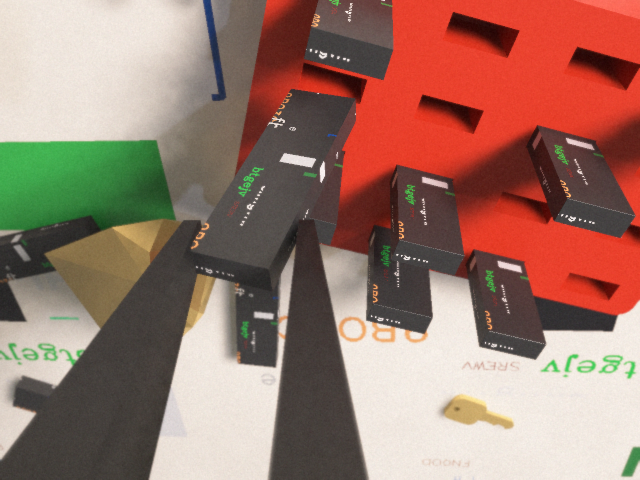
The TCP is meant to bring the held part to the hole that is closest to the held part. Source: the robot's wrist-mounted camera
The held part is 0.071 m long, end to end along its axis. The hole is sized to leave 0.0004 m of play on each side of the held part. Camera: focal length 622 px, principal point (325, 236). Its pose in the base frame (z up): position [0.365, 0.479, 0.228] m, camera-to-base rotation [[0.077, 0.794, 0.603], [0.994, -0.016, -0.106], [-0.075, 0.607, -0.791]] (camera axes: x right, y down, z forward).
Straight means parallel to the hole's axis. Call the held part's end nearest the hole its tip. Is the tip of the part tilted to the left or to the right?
The tip is tilted to the right.
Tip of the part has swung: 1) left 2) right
2
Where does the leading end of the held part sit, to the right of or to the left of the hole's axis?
left
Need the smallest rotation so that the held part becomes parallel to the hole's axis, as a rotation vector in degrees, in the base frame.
[-15, -9, 0]
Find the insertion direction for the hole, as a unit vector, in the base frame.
[0.00, 0.00, -1.00]
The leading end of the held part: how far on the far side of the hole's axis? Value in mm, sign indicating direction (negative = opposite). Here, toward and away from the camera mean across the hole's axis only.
+0.3
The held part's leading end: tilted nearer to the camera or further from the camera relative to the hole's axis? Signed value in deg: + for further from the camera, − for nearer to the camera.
-12
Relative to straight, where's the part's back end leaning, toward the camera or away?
It's leaning away from the camera.
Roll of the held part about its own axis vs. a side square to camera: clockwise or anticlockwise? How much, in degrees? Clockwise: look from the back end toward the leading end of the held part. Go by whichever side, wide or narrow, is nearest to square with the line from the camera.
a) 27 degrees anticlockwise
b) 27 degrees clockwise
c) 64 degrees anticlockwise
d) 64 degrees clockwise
a
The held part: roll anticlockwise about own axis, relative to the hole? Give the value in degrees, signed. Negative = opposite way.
+15
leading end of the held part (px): (323, 104)
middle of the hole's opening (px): (332, 83)
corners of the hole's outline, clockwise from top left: (303, 62), (367, 79), (360, 104), (297, 87)
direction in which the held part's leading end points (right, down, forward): [0.32, -0.70, 0.64]
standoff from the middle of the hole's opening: 16.0 mm
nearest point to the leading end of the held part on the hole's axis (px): (328, 104)
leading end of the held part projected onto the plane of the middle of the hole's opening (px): (327, 83)
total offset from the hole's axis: 1.6 mm
